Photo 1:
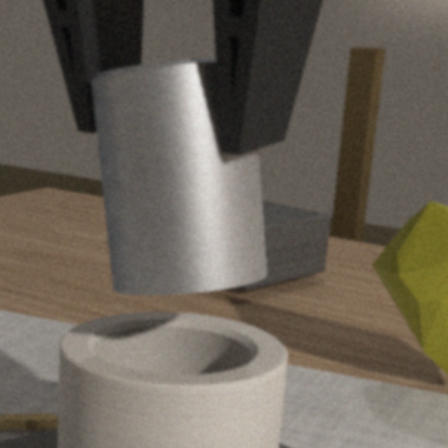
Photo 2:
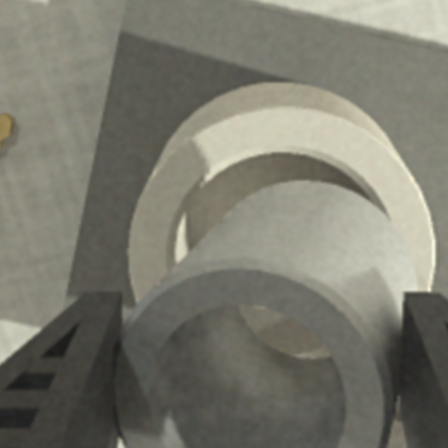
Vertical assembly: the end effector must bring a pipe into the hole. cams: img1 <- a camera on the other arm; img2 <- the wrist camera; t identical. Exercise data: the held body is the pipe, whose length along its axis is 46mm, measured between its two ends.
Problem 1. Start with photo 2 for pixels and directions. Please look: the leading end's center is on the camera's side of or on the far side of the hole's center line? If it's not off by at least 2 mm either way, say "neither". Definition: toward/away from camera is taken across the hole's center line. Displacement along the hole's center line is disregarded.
neither
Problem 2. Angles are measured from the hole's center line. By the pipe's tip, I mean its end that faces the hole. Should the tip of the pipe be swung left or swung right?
It should be swung left.
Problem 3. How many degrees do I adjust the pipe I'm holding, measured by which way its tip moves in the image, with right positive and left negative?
-11°
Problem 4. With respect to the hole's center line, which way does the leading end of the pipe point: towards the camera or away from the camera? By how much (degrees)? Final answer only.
away, 2 degrees
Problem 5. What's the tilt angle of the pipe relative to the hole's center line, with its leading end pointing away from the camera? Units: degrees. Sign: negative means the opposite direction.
2
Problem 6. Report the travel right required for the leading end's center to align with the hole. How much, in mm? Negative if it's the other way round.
-3.8
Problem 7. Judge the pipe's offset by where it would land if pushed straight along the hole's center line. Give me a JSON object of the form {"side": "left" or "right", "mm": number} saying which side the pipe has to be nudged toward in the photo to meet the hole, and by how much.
{"side": "left", "mm": 3.8}
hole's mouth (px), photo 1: (172, 344)
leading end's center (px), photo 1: (189, 281)
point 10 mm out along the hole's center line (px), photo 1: (174, 302)
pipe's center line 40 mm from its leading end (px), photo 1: (172, 94)
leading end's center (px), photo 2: (307, 287)
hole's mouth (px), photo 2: (281, 258)
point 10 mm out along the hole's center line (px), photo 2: (282, 275)
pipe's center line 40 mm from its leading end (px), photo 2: (256, 382)
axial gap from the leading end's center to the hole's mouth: 15.6 mm
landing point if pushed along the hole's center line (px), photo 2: (304, 259)
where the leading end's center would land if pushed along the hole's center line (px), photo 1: (185, 348)
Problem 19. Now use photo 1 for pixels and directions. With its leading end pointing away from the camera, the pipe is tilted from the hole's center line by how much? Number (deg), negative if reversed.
-7
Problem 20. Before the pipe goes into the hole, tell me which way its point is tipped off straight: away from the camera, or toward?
Toward
